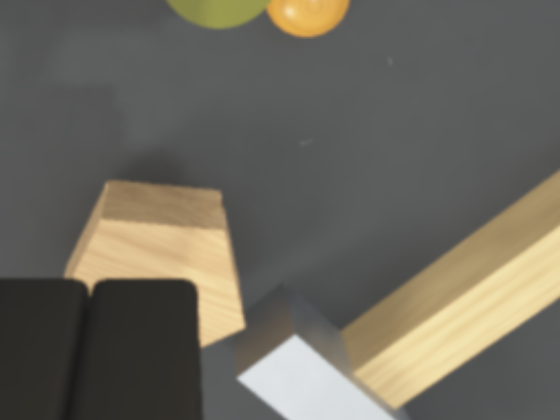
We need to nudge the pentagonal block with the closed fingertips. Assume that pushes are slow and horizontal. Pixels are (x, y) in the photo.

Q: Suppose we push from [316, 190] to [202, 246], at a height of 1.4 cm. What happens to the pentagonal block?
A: It slides along with almost no turn.
